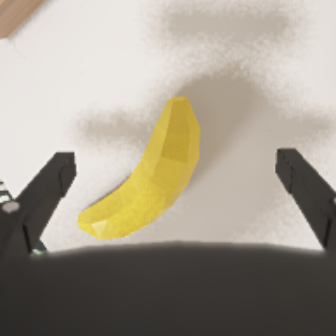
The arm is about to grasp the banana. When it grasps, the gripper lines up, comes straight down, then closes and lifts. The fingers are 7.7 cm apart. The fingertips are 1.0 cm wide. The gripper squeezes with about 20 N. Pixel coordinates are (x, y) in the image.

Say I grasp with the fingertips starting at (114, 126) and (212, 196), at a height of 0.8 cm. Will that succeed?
Yes.
